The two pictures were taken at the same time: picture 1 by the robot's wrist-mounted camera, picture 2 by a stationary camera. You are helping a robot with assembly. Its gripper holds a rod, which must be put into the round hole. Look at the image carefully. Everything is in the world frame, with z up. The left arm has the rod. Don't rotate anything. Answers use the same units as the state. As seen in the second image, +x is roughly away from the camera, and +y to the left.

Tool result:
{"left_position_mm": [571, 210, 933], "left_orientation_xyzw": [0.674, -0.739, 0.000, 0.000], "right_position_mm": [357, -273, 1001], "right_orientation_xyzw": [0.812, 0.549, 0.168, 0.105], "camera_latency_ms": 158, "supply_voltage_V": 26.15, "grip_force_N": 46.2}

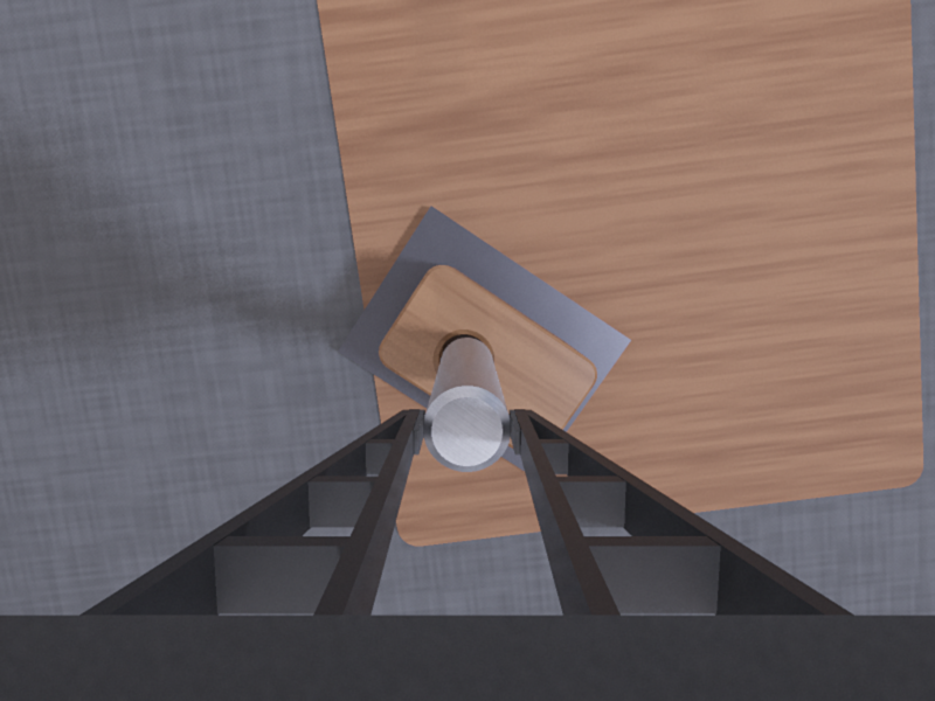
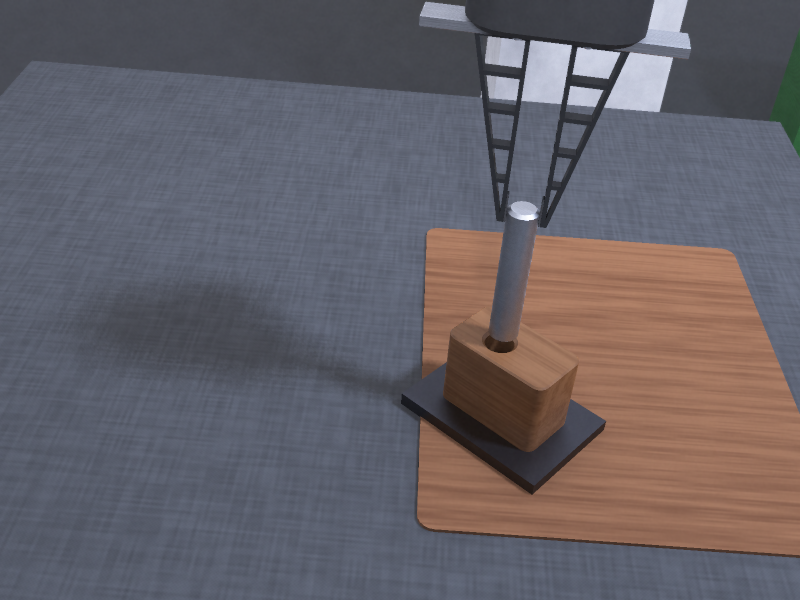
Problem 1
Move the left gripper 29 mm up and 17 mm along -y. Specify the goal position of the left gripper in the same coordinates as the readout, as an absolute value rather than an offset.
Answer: [571, 193, 962]
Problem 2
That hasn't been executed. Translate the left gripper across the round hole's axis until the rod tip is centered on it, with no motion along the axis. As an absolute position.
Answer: [571, 211, 933]
